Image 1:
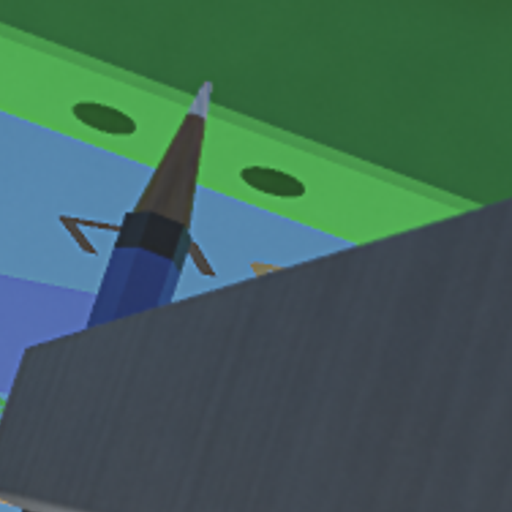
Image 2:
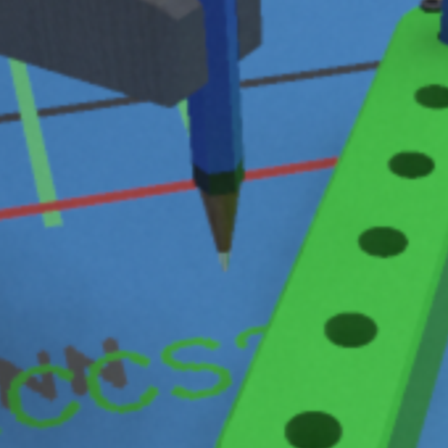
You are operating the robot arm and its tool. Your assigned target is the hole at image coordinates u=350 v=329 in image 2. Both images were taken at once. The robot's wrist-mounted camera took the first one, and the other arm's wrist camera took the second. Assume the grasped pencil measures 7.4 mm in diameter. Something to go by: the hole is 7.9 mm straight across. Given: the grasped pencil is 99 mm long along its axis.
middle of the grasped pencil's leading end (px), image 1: (208, 83)
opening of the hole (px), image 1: (104, 118)
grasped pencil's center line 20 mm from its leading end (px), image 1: (147, 258)
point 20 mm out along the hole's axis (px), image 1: (50, 276)
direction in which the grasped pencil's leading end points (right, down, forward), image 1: [0.33, -0.93, 0.17]
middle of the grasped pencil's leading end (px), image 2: (225, 269)
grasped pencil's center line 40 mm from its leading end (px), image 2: (209, 35)
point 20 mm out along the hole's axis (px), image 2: (352, 219)
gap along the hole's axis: 1 mm
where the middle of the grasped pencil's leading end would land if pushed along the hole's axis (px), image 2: (225, 275)
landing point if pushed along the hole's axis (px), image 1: (211, 74)
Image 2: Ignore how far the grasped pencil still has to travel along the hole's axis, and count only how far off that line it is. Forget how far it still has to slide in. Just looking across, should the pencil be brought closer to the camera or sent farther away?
closer
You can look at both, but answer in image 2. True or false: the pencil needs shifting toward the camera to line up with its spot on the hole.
True
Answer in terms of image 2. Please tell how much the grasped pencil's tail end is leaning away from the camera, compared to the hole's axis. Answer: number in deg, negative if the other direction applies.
-0.5
